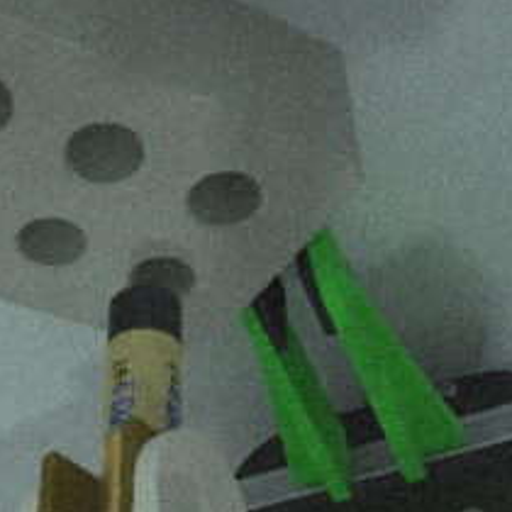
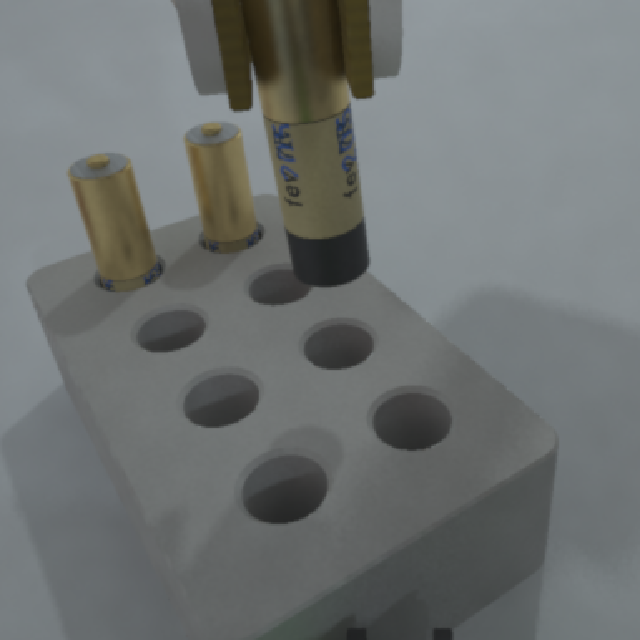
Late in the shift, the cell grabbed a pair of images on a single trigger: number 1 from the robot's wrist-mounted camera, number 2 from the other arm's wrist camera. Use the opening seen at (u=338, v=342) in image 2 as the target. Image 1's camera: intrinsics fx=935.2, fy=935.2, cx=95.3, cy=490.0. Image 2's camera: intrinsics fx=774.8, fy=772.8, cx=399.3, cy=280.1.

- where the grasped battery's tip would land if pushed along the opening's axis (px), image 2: [344, 382]
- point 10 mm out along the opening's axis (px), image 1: [104, 208]
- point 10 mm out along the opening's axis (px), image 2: [333, 293]
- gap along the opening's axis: 21.5 mm
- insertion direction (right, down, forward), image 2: [0.04, 0.81, 0.58]

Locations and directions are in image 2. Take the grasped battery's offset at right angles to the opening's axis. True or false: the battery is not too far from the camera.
True

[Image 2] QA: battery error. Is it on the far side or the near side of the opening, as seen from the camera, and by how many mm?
Near side, 9.6 mm
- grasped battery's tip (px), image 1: [145, 305]
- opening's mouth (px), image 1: [105, 158]

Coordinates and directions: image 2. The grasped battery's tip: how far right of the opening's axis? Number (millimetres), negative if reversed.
0.2

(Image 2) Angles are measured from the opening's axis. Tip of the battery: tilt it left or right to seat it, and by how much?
Left by 2°
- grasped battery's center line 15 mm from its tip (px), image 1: [142, 393]
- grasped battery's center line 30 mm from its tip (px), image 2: [297, 51]
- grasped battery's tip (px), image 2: [331, 266]
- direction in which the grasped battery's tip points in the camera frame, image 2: [0.08, 0.81, 0.59]
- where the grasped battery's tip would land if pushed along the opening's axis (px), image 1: [144, 196]

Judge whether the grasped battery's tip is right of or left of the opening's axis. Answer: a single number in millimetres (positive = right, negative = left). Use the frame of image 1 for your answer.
5.9

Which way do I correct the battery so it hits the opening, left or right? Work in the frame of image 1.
left
